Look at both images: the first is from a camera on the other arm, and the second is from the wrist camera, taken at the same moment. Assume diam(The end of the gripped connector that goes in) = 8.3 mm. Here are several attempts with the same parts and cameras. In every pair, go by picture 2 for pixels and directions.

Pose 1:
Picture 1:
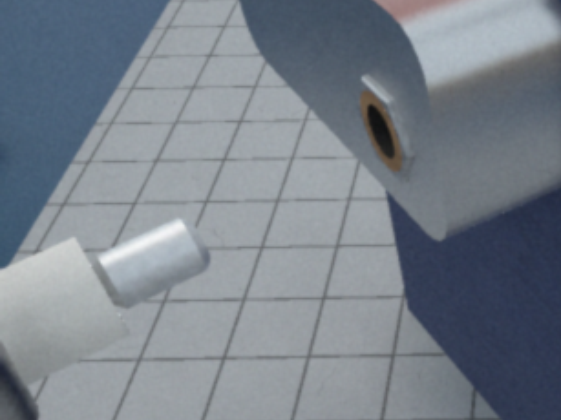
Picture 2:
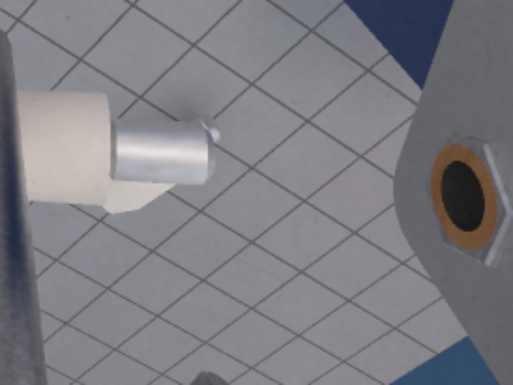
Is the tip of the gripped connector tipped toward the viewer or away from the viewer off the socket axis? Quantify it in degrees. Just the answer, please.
toward, 3.5°

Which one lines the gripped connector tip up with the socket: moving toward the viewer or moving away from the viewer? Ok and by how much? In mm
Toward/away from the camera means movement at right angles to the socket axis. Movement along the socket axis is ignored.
toward, 5 mm

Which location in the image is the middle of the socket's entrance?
x=462, y=196

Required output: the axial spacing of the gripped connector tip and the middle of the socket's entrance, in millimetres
29 mm

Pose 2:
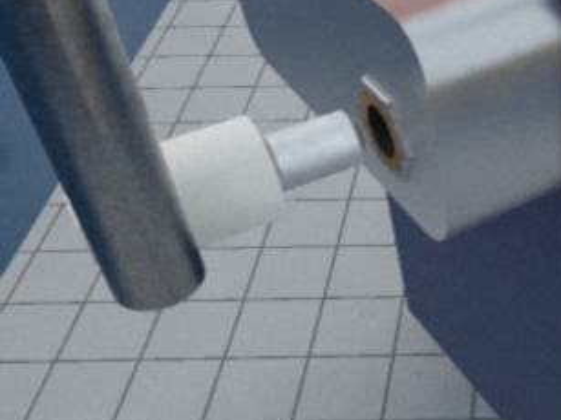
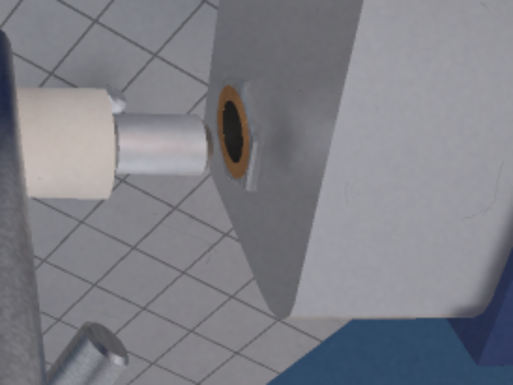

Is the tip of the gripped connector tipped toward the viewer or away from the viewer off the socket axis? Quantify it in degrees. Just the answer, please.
away, 1.9°

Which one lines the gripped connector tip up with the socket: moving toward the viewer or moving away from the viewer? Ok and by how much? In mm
away, 1 mm

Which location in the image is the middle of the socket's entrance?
x=232, y=131

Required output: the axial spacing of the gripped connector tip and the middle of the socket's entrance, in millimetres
4 mm
